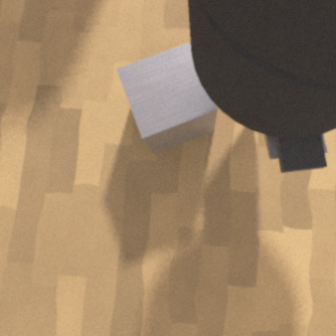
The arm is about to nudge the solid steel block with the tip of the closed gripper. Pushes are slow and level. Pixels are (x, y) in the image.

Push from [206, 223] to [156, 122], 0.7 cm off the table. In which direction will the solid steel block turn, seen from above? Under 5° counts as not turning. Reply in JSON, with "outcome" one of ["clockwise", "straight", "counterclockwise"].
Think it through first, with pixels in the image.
In the image, it goes mostly up.
The center of mass is at [170, 102]. Projected to the push's height, it's at [172, 110].
The push's line passes left of the center of mass.
Pushing up, left of the center of mass, turns it clockwise.
Answer: {"outcome": "clockwise"}
